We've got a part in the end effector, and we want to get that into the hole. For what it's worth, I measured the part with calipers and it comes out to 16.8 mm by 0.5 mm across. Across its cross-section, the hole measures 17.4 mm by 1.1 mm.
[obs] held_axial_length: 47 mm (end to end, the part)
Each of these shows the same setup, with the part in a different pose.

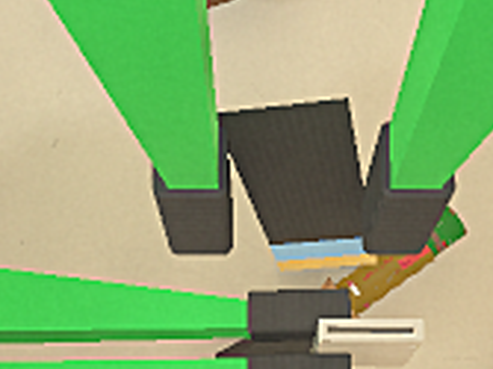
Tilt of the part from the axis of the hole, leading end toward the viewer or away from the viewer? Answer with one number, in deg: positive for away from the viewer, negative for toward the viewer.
-1

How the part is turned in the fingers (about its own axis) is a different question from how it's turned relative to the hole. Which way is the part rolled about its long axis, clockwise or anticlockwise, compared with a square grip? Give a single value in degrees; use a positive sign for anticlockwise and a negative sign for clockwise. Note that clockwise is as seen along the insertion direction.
-1

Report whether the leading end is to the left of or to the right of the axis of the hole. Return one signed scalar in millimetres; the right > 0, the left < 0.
-12
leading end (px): (328, 266)

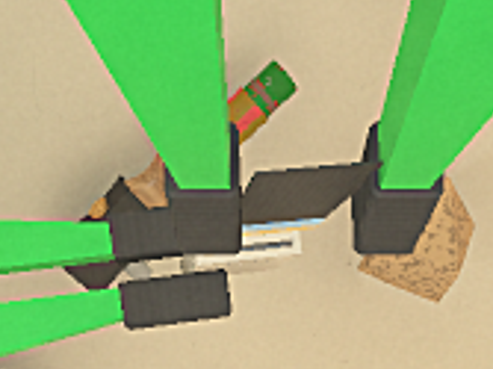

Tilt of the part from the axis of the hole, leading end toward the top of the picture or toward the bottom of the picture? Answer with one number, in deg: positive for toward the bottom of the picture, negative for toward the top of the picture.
-1

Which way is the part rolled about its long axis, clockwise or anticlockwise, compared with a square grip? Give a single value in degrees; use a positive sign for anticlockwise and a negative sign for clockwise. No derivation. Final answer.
+7

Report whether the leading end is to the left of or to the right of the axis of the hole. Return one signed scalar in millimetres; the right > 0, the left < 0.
0
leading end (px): (266, 232)

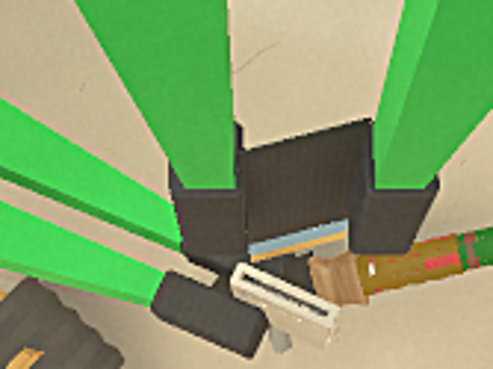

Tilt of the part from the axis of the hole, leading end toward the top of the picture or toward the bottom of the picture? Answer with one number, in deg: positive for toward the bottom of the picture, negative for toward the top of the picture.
0

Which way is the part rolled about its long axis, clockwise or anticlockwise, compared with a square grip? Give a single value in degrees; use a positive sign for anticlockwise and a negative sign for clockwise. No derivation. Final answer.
+15

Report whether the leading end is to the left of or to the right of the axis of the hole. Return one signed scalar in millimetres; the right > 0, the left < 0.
+2
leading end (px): (298, 248)

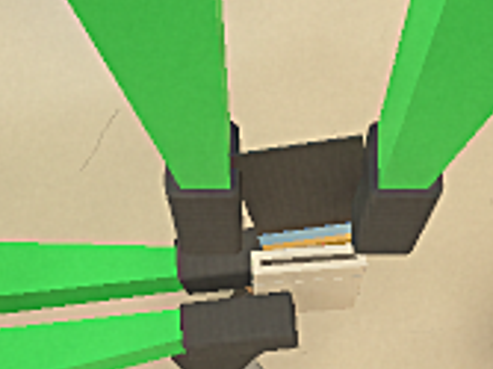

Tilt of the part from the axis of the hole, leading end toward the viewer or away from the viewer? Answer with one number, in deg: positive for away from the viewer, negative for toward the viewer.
+10

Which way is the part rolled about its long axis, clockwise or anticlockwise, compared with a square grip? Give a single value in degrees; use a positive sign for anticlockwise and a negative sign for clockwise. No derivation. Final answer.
+7

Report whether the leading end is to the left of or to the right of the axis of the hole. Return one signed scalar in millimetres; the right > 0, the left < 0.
0
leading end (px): (311, 243)

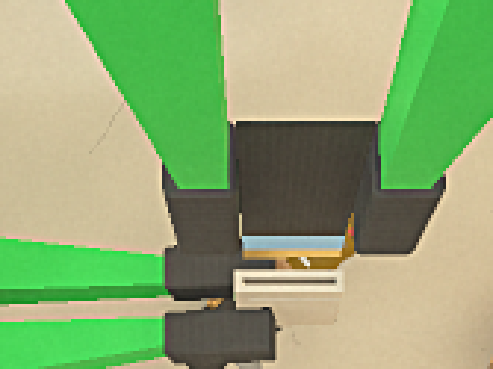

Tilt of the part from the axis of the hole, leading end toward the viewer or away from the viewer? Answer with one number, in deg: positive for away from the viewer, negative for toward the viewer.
0

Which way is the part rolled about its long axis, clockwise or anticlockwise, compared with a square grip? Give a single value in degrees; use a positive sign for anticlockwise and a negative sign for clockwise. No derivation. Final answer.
0

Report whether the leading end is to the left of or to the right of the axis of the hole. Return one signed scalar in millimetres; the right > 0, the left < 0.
0
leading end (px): (291, 256)

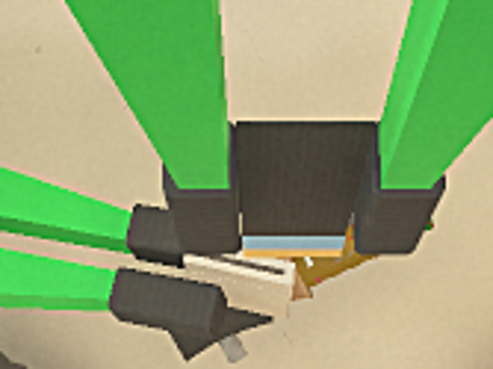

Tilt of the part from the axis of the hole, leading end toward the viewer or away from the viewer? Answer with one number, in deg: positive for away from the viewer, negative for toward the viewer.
0

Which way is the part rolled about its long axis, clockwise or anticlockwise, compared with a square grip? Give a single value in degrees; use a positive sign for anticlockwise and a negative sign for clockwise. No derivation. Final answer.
0

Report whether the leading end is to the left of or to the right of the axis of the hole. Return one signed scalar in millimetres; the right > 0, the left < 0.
+9
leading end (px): (291, 256)

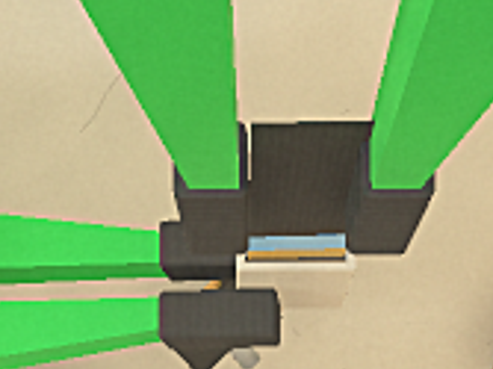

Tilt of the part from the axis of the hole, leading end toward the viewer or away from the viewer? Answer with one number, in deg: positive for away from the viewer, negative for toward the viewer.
0

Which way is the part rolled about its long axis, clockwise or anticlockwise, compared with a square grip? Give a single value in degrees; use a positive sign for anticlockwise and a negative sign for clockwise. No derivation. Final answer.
+2

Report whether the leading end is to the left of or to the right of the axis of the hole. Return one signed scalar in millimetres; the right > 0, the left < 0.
0
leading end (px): (296, 256)

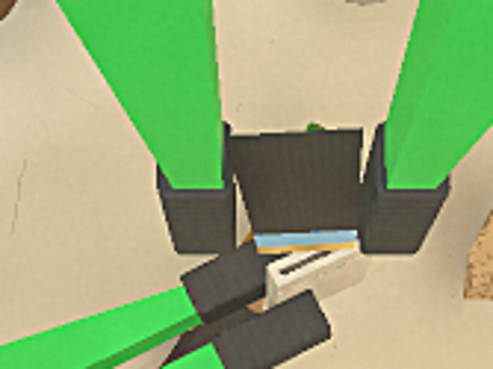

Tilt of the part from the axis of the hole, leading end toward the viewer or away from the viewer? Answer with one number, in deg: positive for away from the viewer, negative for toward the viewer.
+4

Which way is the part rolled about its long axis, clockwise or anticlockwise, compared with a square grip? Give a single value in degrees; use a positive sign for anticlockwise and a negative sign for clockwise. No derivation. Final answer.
+1

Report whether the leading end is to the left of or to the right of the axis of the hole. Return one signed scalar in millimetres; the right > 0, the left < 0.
-3
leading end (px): (307, 250)
